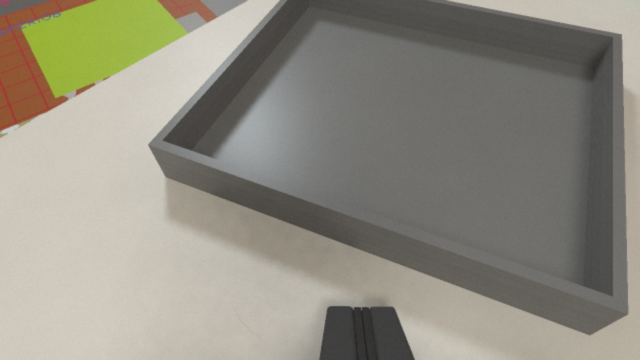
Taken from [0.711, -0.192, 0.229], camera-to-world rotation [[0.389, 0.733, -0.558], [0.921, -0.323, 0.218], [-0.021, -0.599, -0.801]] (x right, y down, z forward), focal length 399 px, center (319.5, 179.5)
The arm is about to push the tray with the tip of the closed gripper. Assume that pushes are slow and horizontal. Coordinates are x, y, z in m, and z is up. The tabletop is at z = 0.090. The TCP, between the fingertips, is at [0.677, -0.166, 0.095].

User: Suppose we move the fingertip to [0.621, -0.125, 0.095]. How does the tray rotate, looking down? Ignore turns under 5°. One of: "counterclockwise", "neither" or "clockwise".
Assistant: neither

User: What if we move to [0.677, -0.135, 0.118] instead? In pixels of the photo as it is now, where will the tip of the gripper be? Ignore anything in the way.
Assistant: [455, 257]

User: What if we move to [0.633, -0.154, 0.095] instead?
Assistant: [339, 206]
